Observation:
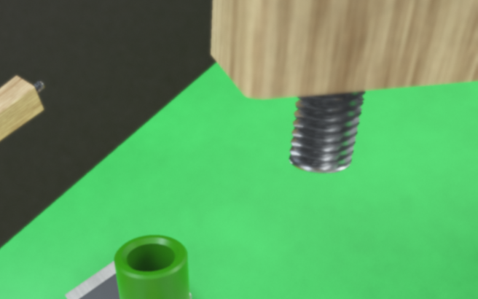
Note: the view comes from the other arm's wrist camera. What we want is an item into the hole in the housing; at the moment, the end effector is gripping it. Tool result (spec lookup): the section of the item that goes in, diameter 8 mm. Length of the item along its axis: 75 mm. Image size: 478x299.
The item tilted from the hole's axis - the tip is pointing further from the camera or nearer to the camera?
Further
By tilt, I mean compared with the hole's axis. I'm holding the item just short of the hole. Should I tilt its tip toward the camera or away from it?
Toward the camera.
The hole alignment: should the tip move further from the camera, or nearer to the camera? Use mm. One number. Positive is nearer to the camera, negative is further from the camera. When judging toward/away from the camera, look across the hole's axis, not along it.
-0.5
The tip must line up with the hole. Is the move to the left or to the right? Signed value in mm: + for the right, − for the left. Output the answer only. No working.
-25.1
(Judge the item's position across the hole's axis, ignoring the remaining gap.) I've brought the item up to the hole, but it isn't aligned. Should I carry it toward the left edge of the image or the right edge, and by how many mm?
The left edge, 25.1 mm
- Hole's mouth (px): [150, 253]
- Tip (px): [318, 162]
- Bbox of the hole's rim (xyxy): [125, 239, 174, 268]
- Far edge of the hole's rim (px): [153, 239]
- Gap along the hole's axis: 16.4 mm
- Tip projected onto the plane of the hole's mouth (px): [306, 259]
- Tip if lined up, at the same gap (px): [140, 165]
